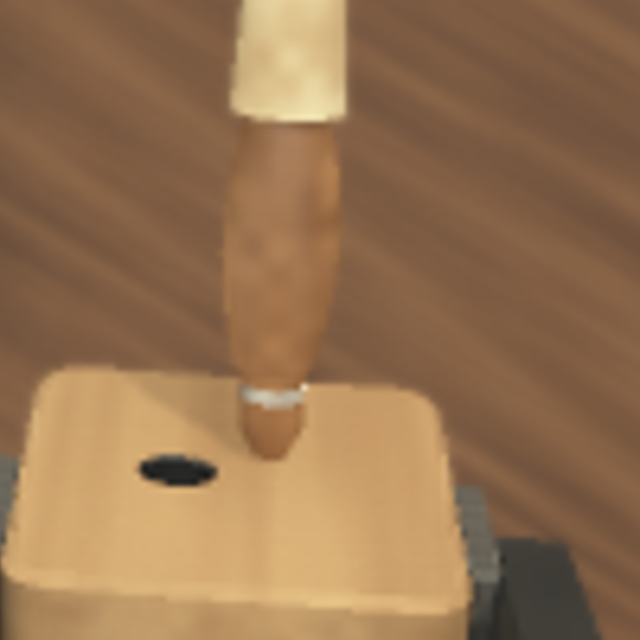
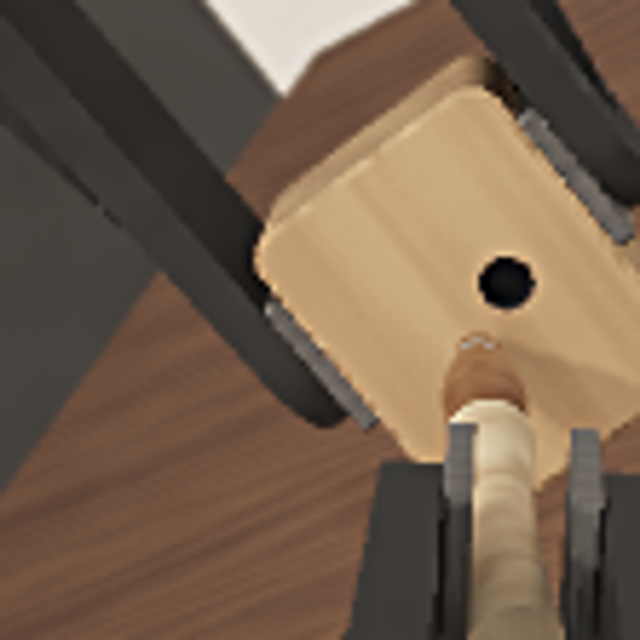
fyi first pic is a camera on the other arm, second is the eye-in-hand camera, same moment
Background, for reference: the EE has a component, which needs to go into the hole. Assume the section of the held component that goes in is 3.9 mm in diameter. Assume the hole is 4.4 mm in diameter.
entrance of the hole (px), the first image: [177, 470]
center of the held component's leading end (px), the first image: [269, 454]
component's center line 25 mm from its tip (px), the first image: [291, 46]
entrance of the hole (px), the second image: [506, 283]
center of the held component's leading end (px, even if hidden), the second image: [476, 346]
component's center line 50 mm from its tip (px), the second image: [511, 602]
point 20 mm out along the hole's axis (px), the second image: [505, 353]
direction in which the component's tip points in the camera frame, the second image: [-0.04, -0.30, 0.95]
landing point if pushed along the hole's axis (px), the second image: [476, 345]
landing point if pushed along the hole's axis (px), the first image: [269, 458]
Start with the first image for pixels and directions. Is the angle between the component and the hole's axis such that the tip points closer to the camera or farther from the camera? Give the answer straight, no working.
closer
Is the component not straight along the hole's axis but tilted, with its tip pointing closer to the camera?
yes
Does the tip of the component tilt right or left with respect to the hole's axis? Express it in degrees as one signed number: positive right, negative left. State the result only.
1.2
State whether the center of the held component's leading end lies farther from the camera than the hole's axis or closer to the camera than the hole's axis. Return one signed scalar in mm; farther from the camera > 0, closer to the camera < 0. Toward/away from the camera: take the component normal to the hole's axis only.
3.0
